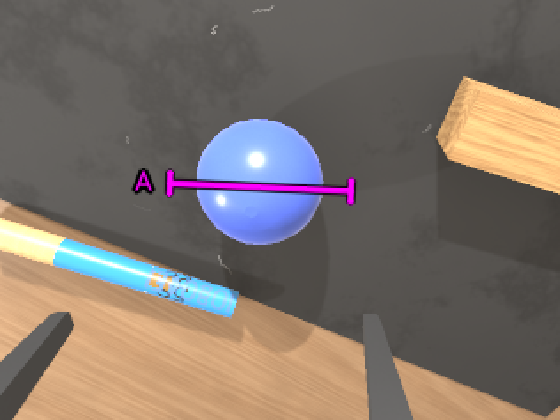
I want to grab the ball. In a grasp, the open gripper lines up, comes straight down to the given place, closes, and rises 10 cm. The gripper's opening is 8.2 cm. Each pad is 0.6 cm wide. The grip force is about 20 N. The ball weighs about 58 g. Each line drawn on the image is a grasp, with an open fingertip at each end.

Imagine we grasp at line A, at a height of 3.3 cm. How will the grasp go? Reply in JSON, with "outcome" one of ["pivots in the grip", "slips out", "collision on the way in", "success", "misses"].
{"outcome": "success"}
